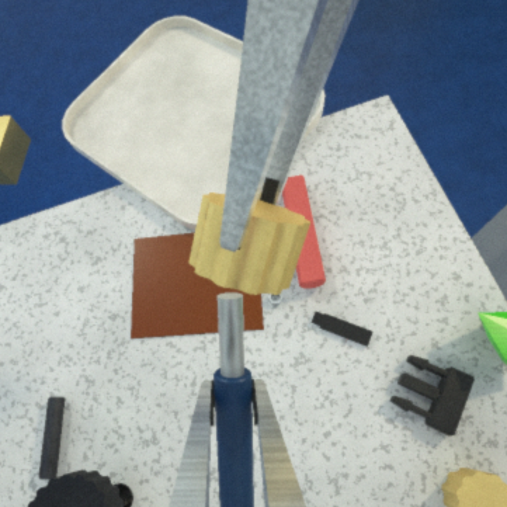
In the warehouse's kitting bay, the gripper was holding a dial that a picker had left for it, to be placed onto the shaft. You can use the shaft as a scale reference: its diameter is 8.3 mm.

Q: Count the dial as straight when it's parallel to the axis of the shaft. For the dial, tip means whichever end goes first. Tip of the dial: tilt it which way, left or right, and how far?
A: 15° to the right

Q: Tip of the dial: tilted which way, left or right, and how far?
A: 15° to the left

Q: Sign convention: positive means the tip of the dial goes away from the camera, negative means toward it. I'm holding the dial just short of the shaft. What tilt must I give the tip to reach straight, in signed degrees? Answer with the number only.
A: -9

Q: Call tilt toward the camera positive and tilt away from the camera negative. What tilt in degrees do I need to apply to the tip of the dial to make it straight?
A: +9°

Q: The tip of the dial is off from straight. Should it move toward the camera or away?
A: toward

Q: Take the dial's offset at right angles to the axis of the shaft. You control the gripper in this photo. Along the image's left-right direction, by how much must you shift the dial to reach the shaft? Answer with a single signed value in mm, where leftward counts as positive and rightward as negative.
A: +3 mm
